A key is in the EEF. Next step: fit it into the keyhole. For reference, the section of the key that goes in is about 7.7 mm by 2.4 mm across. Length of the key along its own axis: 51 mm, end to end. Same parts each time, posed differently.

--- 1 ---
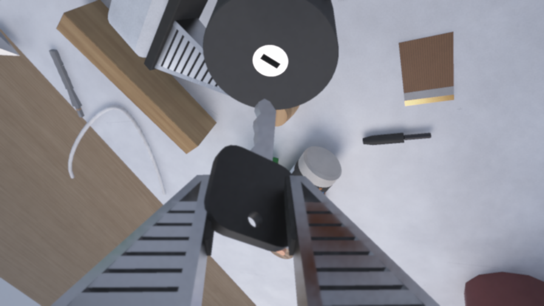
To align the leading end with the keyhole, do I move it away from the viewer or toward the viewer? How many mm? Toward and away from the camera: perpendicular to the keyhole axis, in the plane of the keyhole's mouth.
Away, 0.2 mm
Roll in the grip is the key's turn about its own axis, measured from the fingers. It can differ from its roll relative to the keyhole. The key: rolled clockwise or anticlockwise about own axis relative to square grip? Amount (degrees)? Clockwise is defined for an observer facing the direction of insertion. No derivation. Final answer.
Clockwise, 30°
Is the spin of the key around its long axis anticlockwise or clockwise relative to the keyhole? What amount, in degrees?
0°
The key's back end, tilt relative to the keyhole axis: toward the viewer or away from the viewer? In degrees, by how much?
0°

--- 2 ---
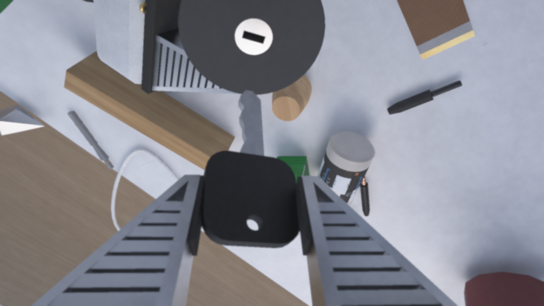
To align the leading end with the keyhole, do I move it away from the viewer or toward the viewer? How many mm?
Toward, 7.9 mm
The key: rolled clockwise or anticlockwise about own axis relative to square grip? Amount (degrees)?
Clockwise, 17°
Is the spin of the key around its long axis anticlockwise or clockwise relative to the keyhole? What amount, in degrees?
Clockwise, 2°
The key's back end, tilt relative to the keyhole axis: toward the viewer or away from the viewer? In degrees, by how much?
Away, 11°

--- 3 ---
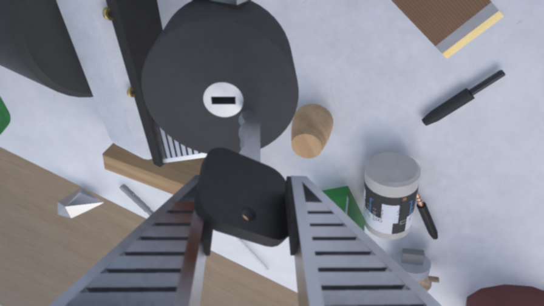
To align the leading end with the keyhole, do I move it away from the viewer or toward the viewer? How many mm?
Toward, 3.6 mm
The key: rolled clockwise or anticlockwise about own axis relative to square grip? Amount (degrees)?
Clockwise, 28°
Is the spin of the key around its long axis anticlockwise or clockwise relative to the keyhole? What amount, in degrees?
Clockwise, 29°
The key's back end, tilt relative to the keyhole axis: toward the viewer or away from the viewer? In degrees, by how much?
0°
